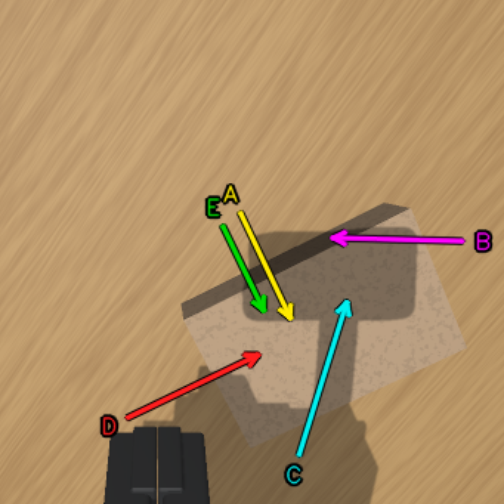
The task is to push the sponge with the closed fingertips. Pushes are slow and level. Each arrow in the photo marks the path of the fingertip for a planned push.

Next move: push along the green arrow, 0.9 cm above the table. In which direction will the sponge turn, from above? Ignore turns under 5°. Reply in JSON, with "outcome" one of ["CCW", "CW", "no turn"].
{"outcome": "CCW"}

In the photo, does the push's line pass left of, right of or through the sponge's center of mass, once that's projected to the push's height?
Left of it

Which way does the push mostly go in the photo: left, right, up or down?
down

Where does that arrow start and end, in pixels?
From (222, 226) to (263, 310)
